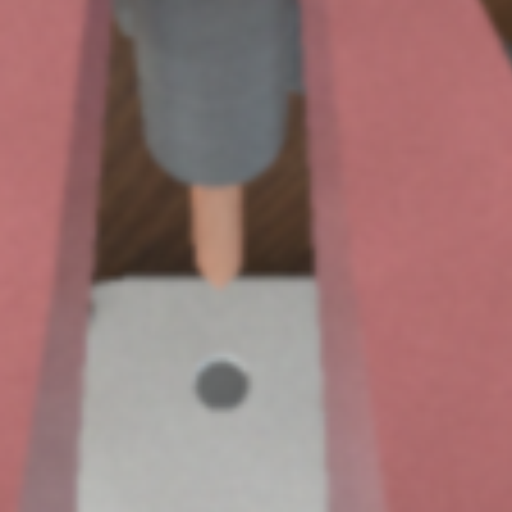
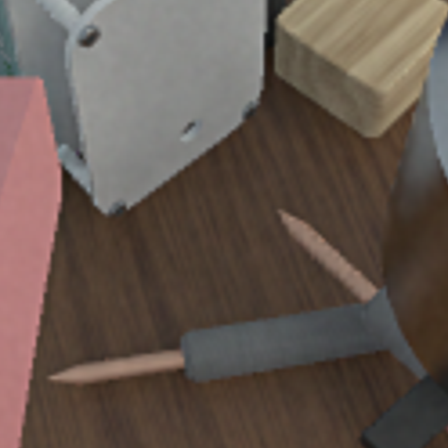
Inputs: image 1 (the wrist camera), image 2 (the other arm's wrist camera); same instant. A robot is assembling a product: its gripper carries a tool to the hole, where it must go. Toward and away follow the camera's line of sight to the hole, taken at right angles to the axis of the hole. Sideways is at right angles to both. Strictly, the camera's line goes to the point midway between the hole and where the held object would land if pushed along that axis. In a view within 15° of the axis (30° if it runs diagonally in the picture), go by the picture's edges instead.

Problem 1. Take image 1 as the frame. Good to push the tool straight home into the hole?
Yes. It's lined up and straight, so slide it straight in.
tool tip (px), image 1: [220, 286]
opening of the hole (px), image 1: [221, 382]
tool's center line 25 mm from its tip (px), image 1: [217, 189]
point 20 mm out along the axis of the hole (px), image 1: [220, 329]
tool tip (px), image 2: [277, 210]
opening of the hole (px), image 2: [191, 130]
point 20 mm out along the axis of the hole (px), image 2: [239, 175]
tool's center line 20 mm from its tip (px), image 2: [329, 258]
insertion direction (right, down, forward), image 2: [-0.70, -0.62, 0.34]
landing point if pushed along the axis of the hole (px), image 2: [191, 129]
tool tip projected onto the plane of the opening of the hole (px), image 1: [223, 388]
